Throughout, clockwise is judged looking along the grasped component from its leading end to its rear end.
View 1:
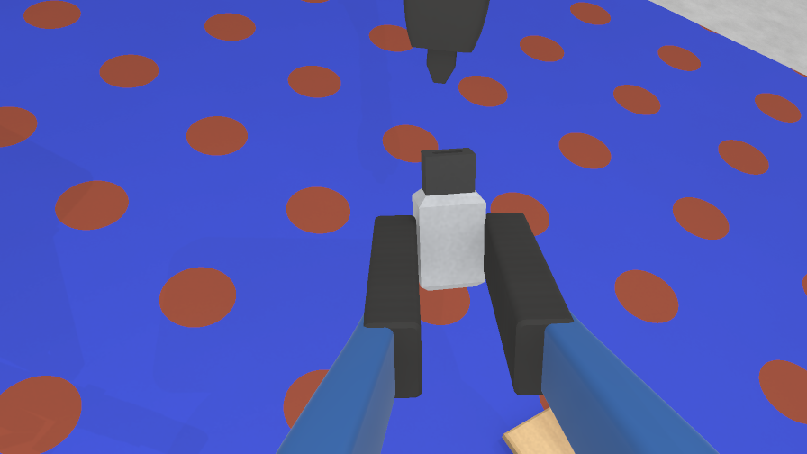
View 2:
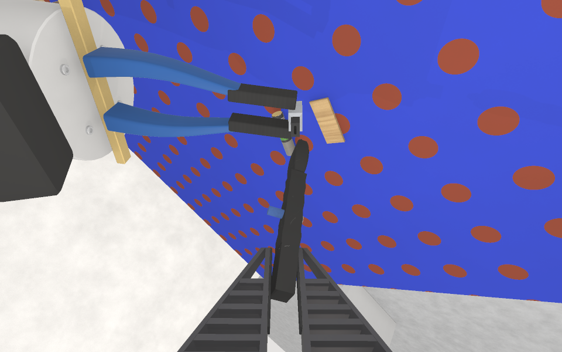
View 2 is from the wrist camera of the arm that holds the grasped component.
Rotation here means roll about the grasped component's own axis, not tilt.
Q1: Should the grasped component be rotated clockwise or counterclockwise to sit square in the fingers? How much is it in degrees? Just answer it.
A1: Clockwise, 16°

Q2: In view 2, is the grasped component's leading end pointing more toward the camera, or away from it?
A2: Away

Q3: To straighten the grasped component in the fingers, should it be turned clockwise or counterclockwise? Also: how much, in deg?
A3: Clockwise, 16°
